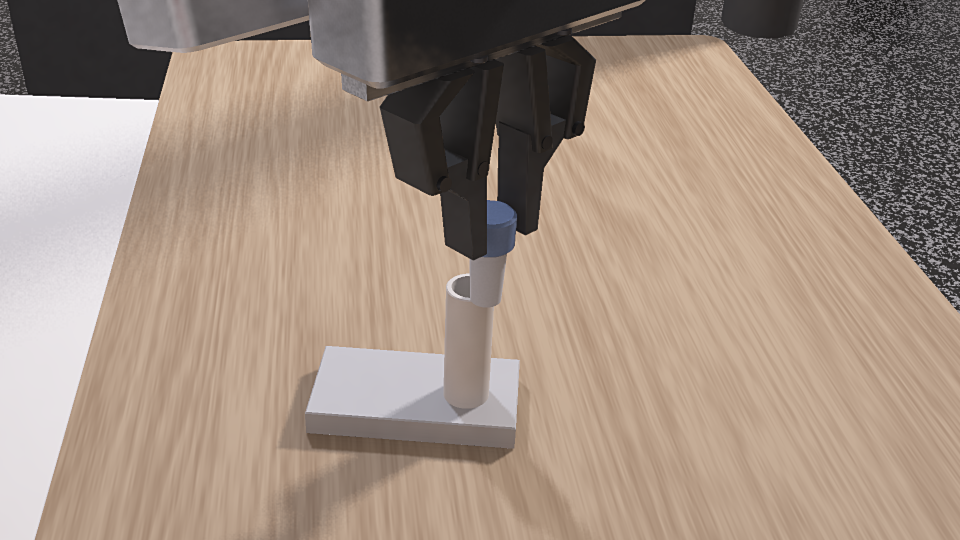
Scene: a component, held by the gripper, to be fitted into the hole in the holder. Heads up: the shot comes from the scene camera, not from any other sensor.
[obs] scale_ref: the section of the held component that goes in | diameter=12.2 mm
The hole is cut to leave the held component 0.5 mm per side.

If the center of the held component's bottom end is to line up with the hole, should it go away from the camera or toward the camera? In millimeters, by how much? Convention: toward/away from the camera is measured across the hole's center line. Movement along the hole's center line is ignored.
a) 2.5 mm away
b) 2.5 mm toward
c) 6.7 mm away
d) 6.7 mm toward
c

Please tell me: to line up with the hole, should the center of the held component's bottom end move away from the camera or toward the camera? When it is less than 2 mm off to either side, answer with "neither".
Away

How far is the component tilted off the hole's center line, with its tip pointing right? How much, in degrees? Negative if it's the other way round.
0

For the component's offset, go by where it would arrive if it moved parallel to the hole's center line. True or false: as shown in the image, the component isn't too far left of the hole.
True

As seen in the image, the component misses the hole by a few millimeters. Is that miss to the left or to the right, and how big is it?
To the right, 5.3 mm

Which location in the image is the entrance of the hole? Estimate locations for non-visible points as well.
(470, 286)

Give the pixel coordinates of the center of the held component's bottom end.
(485, 298)

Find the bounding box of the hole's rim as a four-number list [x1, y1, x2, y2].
[451, 275, 489, 297]

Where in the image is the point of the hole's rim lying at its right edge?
(489, 287)

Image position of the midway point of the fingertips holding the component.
(491, 237)

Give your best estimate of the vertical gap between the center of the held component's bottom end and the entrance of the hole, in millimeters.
0.2 mm

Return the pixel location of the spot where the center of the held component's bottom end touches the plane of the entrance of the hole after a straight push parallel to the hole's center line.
(485, 298)
